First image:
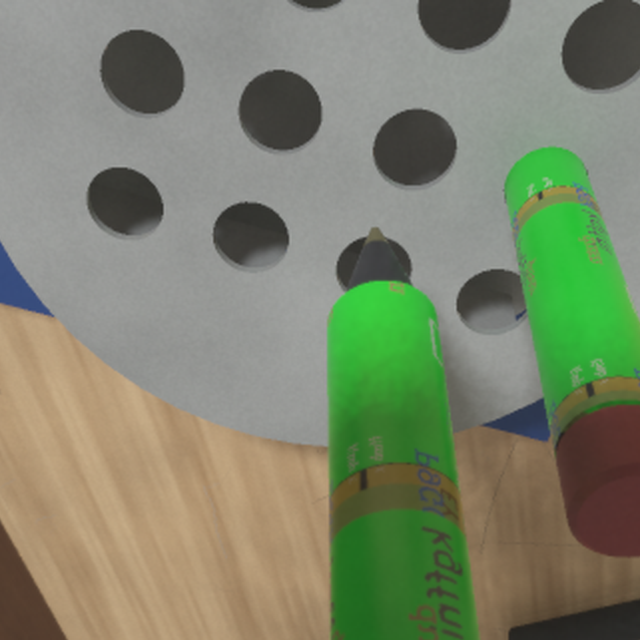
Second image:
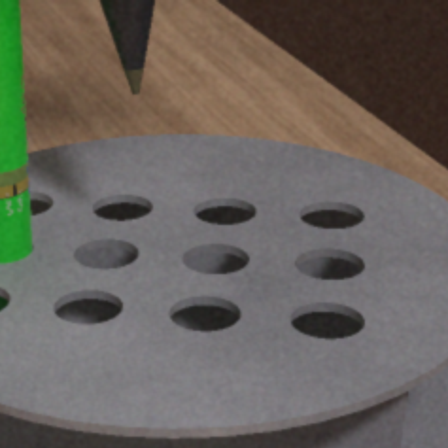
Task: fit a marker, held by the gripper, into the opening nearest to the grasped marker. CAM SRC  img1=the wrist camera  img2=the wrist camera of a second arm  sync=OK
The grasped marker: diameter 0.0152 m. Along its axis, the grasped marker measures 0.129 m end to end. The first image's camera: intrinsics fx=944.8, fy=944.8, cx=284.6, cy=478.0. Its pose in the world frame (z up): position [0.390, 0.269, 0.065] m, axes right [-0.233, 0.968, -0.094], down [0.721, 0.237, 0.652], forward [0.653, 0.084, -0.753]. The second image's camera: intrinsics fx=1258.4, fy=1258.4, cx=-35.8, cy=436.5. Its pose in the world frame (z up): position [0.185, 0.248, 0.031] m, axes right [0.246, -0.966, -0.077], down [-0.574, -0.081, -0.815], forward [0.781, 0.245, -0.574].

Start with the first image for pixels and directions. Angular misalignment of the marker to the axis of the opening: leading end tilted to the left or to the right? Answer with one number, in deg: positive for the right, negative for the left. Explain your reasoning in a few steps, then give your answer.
Leading end at (375, 231)
50 mm back along its center line: (392, 477)
If it were straight, that would be at (365, 432)
The difference has a component of 27.3 px to the right
At about 8.7 px/mm, that's 27.3 / 8.7 = 3.1 mm
Its back end leans asin(3.1 / 50) = 4° that way, so its leading end points to the left
So: -4
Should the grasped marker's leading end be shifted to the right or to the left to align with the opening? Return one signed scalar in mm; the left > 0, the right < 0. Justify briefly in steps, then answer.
Leading end at (375, 231), opening at (414, 150)
Gap along the axis ≈ 40.5 mm
Pushed straight in, it lands at (380, 131)
Its miss has a component of 35.0 px to the left
Scale that way ≈ 5.42 px/mm
Offset = 35.0 / 5.42 = 6.5 mm
So: -6.5
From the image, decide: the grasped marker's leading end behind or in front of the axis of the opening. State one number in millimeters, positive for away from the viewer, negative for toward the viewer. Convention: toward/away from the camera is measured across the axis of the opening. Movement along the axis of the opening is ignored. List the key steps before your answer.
The first image: leading end at (375, 231), opening at (414, 150)
The second image: leading end at (135, 93), opening at (106, 253)
Let g be the gap along the axis, d the offset away from the first image's camera, and s the offset to the right in the first image
s ≈ -6.5 mm
In the first image it looks 11.1 mm out along the axis: 0.37 g + 0.93 d + 0.04 s = 11.1
In the second image it looks 34.7 mm out along the axis: 0.89 g + 0.45 d - 0.06 s = 34.7
Solving: g = 40.5 mm, d = -3.9 mm
So: -3.9
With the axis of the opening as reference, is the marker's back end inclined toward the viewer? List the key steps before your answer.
Leading end at (375, 231)
50 mm back along its center line: (392, 477)
If it were straight, that would be at (365, 432)
The difference has a component of 48.4 px away from the viewer
At about 6.71 px/mm, that's 48.4 / 6.71 = 7.2 mm
Its back end leans asin(7.2 / 50) = 8° that way, so its leading end points toward the viewer
So: No
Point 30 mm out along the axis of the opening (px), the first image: (416, 222)
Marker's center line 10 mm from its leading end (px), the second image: (132, 47)
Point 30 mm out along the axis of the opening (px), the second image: (104, 135)
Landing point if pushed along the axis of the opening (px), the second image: (135, 258)
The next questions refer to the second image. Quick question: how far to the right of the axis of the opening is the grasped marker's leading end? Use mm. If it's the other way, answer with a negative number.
+7.0
